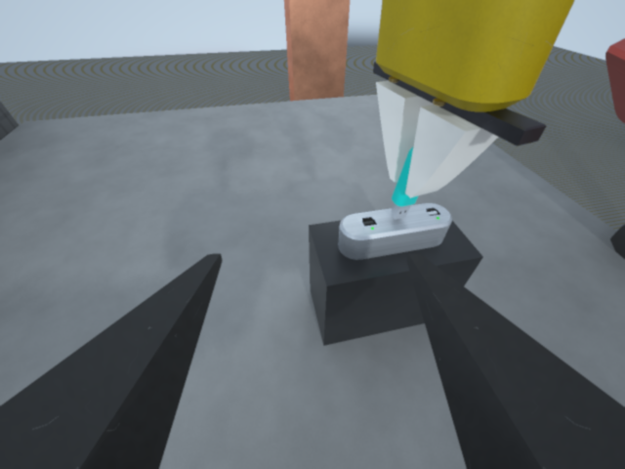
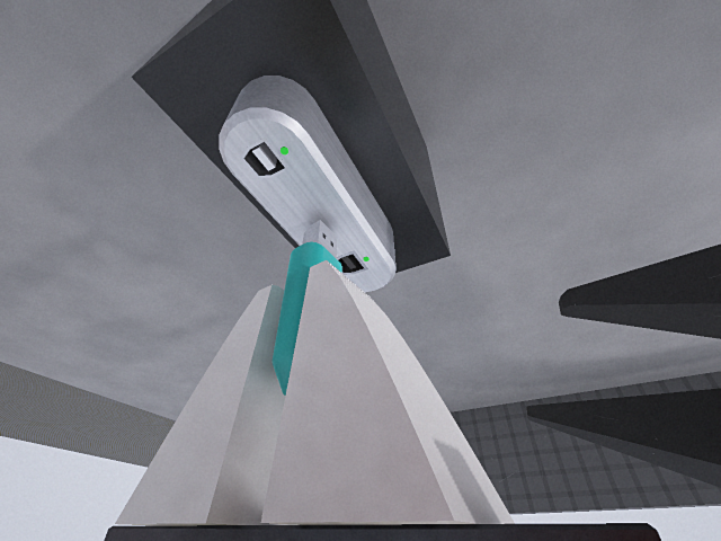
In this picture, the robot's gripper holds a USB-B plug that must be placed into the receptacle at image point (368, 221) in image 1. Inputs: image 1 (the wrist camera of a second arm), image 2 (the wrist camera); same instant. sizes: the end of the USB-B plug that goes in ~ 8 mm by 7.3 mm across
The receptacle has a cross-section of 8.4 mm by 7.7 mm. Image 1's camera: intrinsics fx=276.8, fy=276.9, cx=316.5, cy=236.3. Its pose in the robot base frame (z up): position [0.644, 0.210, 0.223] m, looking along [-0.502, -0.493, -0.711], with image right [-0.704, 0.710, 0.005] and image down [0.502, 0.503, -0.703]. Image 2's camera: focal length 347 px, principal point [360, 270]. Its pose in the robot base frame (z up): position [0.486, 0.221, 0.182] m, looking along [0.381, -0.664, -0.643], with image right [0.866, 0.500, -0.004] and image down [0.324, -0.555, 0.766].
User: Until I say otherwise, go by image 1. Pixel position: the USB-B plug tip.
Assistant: [397, 214]

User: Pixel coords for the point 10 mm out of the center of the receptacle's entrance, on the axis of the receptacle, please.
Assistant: [371, 209]

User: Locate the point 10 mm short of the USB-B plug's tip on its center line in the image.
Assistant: [402, 203]

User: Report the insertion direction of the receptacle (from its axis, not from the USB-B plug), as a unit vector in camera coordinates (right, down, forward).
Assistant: [0.00, 0.70, 0.71]

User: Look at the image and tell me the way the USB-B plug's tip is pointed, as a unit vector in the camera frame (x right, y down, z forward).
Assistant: [-0.09, 0.66, 0.74]

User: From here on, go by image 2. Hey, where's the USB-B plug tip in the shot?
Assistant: [319, 233]

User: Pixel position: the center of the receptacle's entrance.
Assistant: [348, 264]

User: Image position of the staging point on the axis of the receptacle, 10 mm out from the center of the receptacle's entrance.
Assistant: [348, 288]

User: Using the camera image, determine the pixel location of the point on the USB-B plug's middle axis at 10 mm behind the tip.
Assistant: [317, 256]

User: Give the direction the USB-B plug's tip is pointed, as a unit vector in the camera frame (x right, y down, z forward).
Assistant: [-0.03, -0.70, 0.71]

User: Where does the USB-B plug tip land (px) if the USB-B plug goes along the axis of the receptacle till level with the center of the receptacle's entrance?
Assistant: [319, 228]

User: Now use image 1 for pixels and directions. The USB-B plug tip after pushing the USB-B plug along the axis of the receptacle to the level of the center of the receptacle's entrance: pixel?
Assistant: [396, 217]

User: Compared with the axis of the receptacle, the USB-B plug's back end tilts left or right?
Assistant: Right

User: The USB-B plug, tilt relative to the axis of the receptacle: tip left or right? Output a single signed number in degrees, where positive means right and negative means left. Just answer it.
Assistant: -5

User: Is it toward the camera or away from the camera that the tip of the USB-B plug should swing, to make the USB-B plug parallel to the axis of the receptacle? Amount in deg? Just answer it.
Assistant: 1° toward

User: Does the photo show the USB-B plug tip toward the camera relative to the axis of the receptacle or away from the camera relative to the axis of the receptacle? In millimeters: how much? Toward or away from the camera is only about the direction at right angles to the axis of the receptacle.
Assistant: 9 mm away

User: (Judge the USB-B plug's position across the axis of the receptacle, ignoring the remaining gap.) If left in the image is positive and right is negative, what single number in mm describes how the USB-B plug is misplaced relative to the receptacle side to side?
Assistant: -16 mm

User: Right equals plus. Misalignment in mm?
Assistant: 16 mm

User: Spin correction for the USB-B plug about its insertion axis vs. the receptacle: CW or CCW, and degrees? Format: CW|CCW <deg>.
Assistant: CW 7

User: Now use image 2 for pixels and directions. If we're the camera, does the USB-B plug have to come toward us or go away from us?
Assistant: away from us

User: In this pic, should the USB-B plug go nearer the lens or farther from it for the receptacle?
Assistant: Farther
